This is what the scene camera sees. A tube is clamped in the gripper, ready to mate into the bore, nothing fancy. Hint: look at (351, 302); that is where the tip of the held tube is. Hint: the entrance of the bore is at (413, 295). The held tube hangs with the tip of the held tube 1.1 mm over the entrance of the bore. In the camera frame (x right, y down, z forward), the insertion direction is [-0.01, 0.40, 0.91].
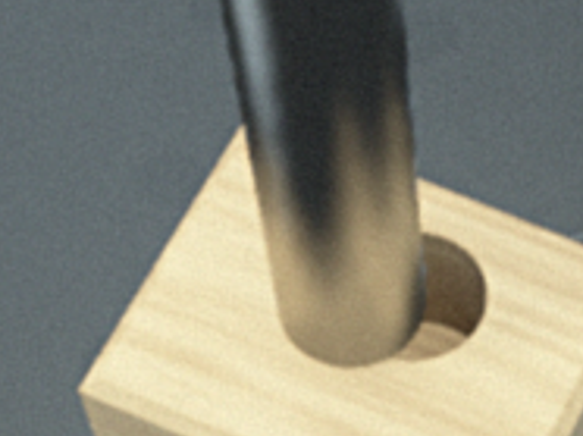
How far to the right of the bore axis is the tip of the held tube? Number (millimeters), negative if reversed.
-8
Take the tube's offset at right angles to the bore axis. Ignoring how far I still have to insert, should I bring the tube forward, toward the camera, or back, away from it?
I should bring it back.
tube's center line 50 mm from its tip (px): (319, 55)
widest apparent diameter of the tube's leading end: 149 px
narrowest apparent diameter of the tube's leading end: 128 px
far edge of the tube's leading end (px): (345, 239)
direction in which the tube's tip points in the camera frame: [-0.01, 0.40, 0.91]
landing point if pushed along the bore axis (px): (352, 307)
